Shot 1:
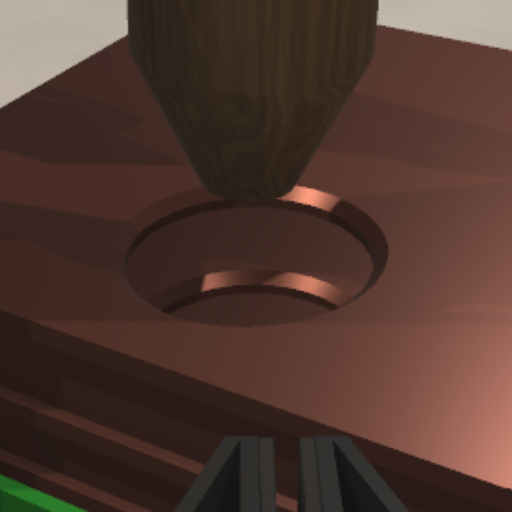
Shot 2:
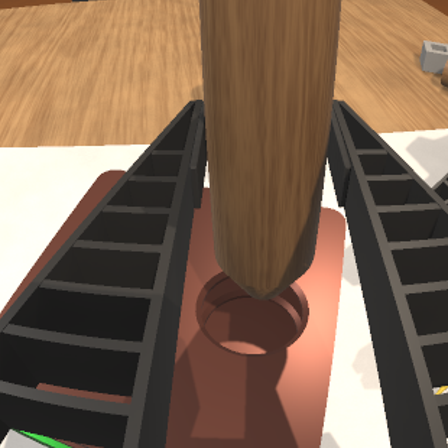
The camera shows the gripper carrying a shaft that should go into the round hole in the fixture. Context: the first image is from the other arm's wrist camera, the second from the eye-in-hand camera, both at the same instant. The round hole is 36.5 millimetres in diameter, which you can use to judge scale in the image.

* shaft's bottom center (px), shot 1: [248, 180]
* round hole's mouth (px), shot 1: [248, 248]
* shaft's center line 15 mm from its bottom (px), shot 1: [251, 73]
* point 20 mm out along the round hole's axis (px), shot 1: [246, 118]
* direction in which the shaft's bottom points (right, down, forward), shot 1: [-0.02, 0.78, 0.62]
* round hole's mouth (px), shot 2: [252, 308]
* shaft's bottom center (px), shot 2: [263, 285]
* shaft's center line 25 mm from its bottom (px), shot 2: [265, 234]
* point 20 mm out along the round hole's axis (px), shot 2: [254, 274]
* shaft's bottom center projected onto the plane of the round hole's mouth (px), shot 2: [261, 305]
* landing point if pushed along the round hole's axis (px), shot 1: [250, 260]
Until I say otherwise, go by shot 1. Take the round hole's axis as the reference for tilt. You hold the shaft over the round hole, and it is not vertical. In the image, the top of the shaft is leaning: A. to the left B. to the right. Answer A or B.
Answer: B
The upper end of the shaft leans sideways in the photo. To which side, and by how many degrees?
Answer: Right, 2°
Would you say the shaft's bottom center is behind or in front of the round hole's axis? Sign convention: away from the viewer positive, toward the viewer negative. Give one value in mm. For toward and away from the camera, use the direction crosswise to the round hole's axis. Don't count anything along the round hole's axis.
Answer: -3.5
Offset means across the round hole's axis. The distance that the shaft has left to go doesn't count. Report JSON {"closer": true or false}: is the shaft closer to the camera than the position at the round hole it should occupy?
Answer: {"closer": true}
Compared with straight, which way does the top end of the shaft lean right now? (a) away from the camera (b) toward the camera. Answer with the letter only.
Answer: a
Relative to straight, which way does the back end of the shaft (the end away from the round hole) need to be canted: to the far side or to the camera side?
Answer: Camera side
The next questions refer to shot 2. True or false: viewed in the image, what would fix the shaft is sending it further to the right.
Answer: False
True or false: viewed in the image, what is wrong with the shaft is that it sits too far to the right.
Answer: True
